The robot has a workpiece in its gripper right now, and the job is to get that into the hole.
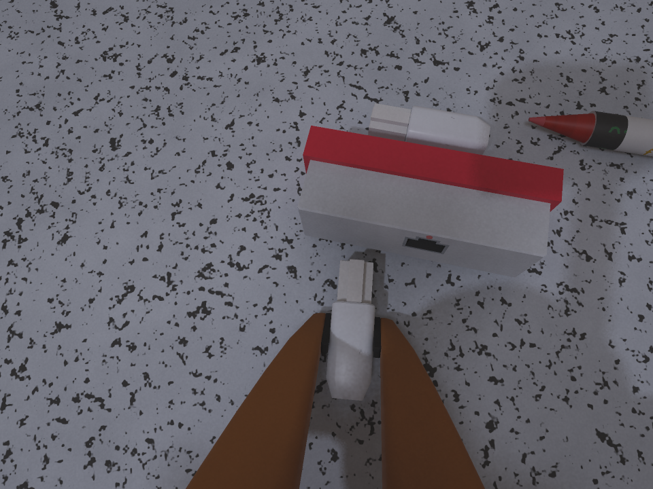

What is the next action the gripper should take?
Tilt the workpiece's back end 8° left, pivoting on its tip. Move the workpiece 21.7 mm right and 8.5 mm closer to the camera. Then guide it straight in.
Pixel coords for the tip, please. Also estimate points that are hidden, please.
[356, 263]
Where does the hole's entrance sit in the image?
[424, 245]
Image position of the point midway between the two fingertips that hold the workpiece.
[352, 319]
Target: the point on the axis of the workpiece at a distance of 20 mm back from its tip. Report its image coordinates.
[352, 319]
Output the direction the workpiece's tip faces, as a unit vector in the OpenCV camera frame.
[0.09, -0.95, 0.31]
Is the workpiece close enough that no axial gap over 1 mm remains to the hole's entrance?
No
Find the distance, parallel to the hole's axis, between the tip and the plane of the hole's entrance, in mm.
8.3 mm
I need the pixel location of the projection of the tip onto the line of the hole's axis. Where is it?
[421, 268]
